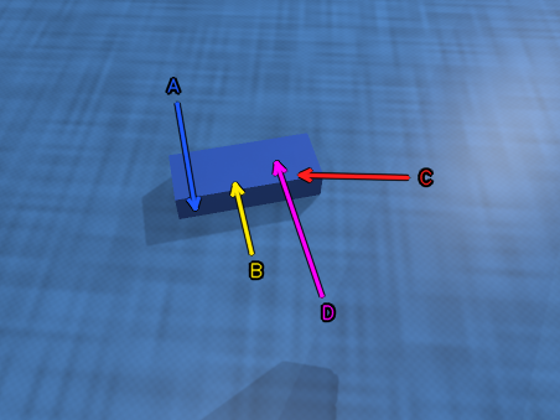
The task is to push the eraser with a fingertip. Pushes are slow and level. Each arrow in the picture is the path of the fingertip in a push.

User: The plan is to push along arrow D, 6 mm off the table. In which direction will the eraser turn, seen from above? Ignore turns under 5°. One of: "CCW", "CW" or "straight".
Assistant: CCW

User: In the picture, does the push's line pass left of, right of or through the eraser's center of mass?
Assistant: Right of it

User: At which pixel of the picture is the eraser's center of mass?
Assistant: (244, 175)

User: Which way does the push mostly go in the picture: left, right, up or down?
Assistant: up

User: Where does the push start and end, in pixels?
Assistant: From (322, 295) to (276, 162)
